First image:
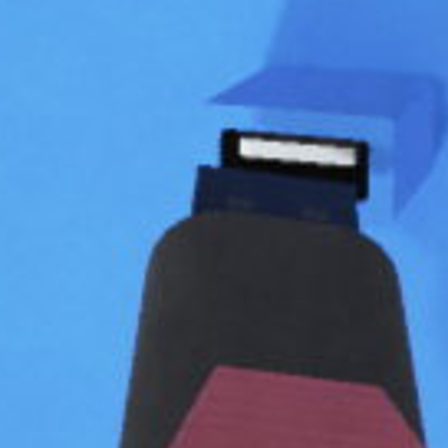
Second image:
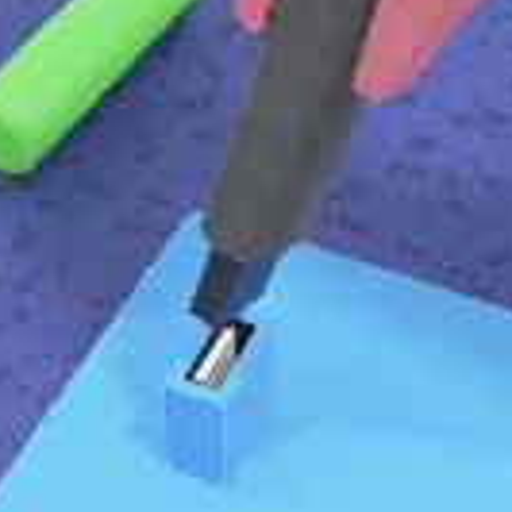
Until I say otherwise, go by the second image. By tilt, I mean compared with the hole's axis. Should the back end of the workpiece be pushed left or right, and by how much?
Left, 18°
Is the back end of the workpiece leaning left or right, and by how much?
Right, 18°
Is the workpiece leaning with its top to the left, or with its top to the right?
Top to the right
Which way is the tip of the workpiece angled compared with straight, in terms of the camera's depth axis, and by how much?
Toward the camera, 9°
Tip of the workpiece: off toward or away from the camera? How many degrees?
Toward, 9°
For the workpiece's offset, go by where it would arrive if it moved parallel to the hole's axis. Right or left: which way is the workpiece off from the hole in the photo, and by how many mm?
Right, 0.9 mm
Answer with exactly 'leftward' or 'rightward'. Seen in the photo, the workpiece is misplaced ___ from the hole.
rightward
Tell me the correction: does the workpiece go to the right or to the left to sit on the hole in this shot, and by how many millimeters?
To the left, 0.9 millimeters
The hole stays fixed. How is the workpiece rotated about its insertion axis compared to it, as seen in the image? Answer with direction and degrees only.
clockwise 9 degrees
